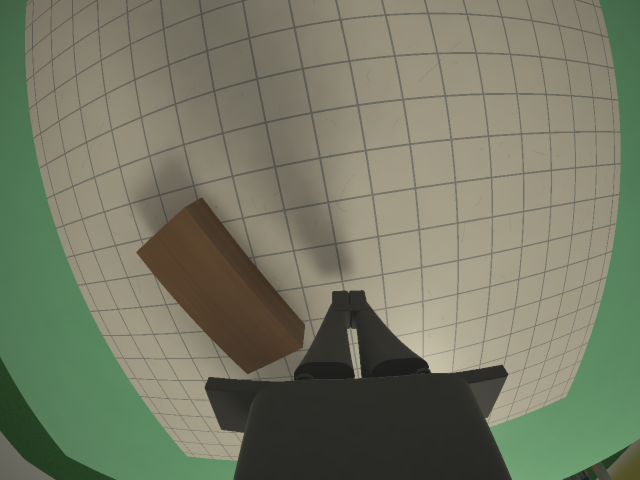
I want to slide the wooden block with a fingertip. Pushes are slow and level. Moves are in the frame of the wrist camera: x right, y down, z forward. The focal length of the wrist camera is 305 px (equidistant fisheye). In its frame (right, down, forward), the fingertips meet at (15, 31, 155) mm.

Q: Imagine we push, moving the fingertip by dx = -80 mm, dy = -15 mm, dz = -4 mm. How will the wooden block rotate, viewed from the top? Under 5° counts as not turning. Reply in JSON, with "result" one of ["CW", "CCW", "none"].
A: {"result": "CCW"}

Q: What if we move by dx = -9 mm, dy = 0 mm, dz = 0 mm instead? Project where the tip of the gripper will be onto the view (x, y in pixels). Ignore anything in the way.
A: (330, 299)

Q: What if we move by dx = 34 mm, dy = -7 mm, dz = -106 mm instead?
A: (549, 350)
